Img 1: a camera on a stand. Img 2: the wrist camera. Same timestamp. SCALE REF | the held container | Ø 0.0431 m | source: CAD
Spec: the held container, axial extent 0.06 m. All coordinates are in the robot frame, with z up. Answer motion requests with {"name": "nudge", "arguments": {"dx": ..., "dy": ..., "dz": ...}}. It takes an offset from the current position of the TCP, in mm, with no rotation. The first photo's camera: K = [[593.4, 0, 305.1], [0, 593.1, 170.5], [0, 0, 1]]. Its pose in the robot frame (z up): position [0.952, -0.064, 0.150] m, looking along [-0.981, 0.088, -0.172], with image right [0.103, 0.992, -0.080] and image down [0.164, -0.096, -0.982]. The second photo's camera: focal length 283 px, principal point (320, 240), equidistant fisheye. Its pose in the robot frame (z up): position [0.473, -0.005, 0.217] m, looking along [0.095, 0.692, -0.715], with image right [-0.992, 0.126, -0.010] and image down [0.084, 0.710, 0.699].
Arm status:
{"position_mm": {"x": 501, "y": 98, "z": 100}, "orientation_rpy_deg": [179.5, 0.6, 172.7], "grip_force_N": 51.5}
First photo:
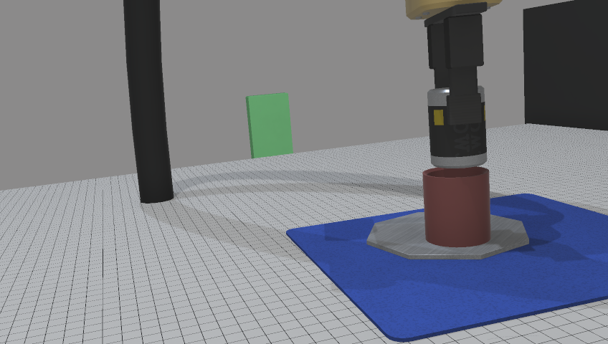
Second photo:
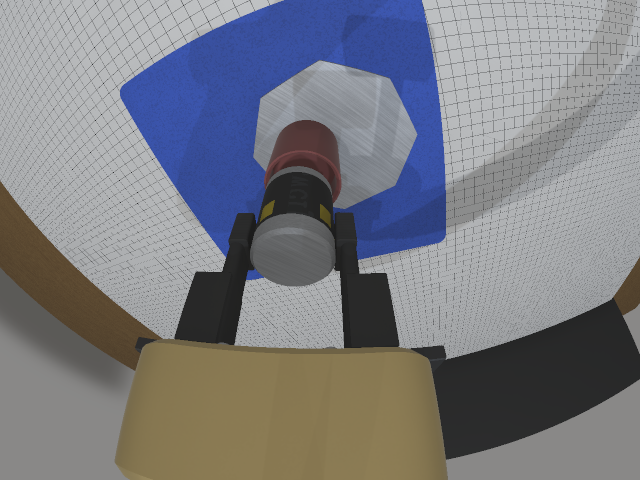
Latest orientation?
[179.5, 0.6, 172.7]

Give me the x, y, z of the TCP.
{"x": 501, "y": 98, "z": 100}

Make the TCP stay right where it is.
{"name": "nudge", "arguments": {"dx": 0, "dy": 0, "dz": 0}}
